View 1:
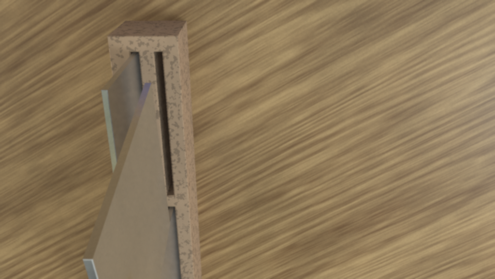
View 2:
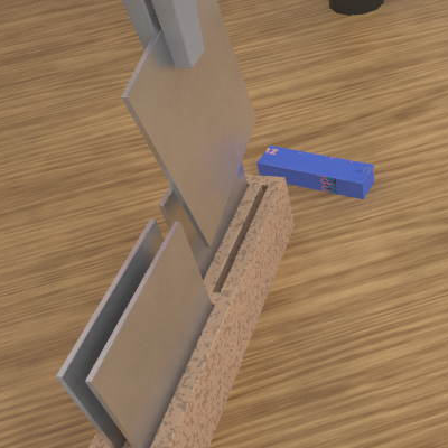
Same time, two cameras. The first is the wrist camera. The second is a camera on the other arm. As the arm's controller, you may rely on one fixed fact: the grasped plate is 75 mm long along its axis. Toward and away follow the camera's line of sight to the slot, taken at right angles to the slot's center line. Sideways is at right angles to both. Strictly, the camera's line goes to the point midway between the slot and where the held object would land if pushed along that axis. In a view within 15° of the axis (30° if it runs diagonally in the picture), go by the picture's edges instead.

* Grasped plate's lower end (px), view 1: (159, 160)
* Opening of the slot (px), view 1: (164, 128)
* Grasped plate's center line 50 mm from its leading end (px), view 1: (133, 268)
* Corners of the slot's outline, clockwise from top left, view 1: (153, 51), (162, 51), (173, 195), (166, 195)
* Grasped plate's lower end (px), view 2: (232, 179)
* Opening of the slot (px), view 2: (241, 233)
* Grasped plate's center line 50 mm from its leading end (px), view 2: (191, 82)
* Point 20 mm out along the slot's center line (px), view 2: (231, 198)
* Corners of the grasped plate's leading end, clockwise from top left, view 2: (251, 120), (256, 120), (211, 246), (206, 245)
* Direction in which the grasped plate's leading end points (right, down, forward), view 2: [0.14, 0.50, 0.85]
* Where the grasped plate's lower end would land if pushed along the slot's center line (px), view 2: (248, 233)
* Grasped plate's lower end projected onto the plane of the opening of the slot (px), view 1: (170, 128)
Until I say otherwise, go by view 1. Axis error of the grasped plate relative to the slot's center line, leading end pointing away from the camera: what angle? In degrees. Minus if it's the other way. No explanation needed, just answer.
-10
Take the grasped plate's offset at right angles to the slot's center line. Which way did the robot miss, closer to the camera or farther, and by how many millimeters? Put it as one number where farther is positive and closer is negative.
-1.4 mm
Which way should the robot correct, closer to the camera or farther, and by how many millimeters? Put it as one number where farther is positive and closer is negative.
+1.4 mm
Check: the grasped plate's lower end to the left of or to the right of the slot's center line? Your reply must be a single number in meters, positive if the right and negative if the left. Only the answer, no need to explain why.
+0.0024
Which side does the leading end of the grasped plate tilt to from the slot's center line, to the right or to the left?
Left
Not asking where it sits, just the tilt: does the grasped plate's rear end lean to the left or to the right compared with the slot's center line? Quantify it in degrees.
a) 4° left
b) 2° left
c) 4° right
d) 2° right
c
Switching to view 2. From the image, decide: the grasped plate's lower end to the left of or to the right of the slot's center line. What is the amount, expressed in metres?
Right, 0.0026 m
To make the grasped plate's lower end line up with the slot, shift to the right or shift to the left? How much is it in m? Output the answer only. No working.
Left, 0.0026 m
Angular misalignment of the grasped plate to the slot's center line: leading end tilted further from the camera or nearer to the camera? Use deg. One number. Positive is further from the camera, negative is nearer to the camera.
+10
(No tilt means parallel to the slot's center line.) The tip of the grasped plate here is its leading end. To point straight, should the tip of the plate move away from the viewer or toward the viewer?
toward
